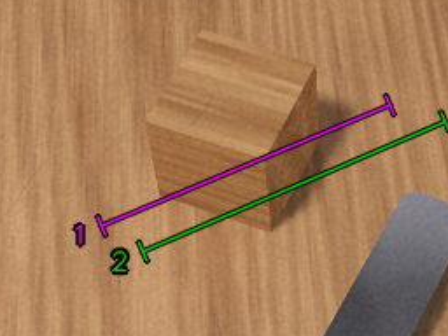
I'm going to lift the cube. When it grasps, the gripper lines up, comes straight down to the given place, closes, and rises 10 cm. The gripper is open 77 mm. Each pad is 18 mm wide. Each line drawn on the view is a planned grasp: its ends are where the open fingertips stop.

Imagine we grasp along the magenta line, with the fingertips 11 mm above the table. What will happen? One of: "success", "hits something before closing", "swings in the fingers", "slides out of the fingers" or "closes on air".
success
